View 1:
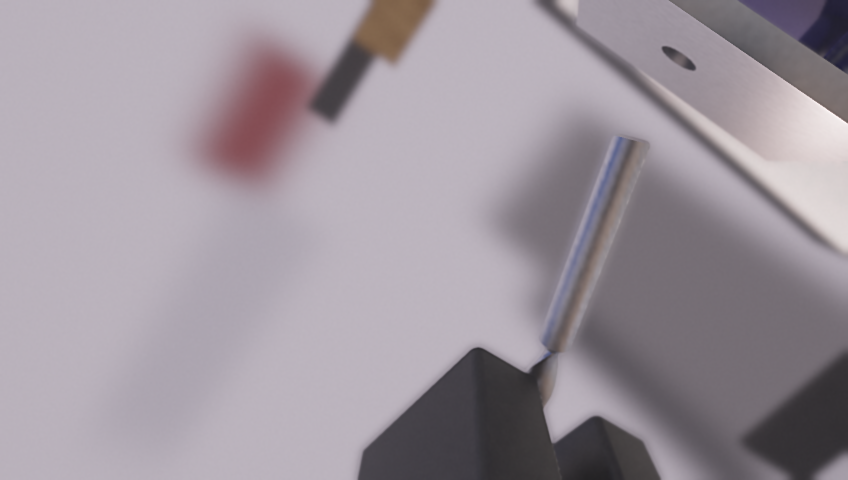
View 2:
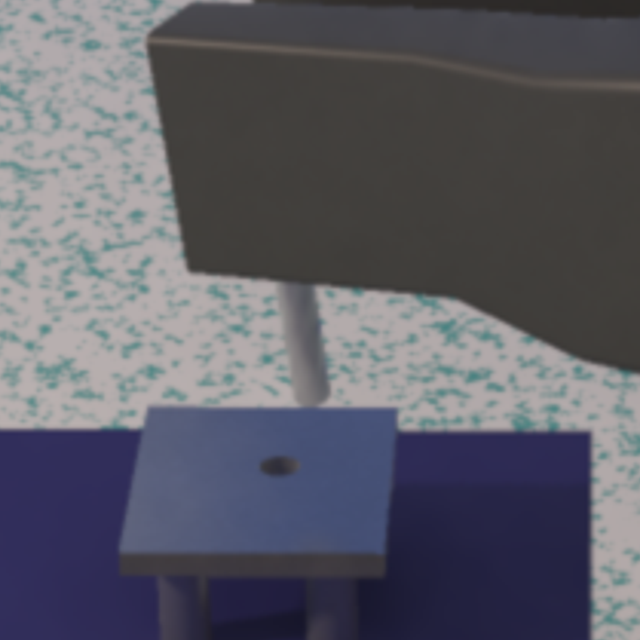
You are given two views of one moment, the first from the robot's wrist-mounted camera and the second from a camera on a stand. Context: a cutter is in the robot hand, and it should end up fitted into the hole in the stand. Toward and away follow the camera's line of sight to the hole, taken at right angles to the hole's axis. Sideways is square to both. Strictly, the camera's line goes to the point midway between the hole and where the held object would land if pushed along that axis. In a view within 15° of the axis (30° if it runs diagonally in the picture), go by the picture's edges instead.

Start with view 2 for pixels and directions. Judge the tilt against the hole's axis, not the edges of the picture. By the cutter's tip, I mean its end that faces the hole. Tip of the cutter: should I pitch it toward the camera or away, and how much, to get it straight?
Toward, 20°
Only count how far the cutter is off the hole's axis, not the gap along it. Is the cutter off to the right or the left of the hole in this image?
The right
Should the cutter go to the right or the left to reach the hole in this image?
The left
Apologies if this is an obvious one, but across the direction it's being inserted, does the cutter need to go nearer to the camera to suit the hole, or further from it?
further
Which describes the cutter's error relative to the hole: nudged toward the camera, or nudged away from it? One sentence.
It's nudged toward the camera.
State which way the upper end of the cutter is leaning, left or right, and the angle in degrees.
Left, 5 degrees
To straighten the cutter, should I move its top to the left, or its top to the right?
Top to the right
